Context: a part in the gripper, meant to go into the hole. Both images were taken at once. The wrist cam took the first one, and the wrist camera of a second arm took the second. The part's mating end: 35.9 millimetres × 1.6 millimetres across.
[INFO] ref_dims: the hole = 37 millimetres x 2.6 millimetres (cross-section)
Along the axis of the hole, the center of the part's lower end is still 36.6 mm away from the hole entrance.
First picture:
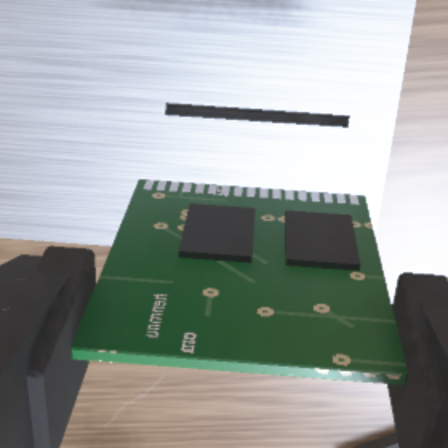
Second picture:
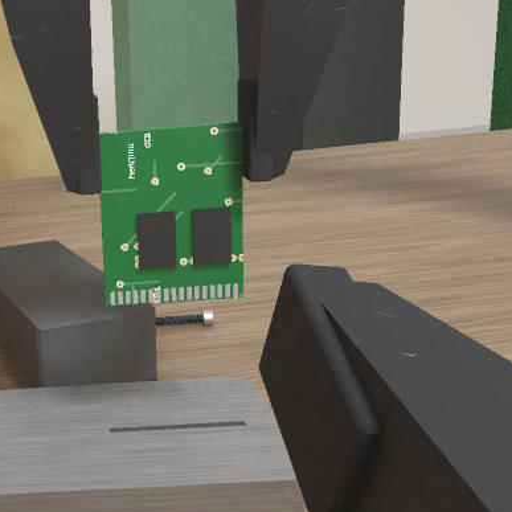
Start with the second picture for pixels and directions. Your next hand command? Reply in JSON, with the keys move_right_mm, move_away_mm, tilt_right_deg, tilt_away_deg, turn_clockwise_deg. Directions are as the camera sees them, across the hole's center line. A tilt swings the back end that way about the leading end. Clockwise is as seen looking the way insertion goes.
{"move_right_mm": 0.0, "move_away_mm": 0.3, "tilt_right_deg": 0, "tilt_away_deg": 0, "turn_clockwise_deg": 0}
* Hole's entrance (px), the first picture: [257, 115]
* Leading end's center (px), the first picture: [251, 191]
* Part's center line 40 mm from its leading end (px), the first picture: [240, 334]
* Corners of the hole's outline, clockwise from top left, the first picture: [165, 102], [350, 115], [348, 128], [165, 115]
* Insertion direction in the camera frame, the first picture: [0.06, -0.52, 0.85]
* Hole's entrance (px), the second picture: [177, 426]
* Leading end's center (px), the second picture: [173, 301]
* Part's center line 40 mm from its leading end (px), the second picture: [169, 151]
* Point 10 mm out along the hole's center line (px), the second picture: [176, 393]
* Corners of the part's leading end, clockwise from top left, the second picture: [105, 305], [241, 295], [243, 297], [106, 306]
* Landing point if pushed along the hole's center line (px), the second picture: [177, 427]
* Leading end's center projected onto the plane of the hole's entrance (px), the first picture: [256, 116]
